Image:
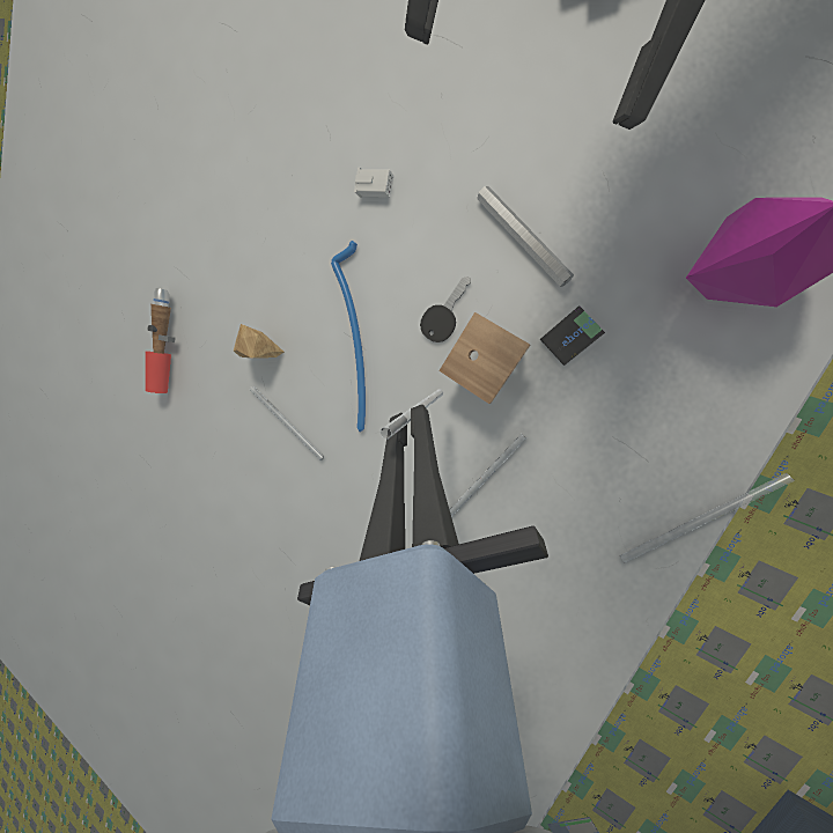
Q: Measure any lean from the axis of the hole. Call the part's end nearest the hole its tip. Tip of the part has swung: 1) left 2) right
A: 1

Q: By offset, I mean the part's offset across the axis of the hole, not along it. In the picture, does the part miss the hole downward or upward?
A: It misses downward in the picture.

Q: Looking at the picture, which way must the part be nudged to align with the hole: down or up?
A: Up

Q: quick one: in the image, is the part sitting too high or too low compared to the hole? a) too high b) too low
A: b

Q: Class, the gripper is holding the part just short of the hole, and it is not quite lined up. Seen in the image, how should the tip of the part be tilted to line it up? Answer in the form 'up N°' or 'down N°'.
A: down 9°

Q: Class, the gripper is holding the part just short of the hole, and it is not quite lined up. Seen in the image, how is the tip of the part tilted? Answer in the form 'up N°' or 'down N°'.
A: up 9°

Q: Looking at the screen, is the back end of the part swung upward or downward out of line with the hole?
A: downward

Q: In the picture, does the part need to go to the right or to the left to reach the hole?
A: It needs to go to the right.

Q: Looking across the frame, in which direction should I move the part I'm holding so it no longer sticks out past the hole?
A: To the right.

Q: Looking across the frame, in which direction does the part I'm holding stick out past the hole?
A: To the left.
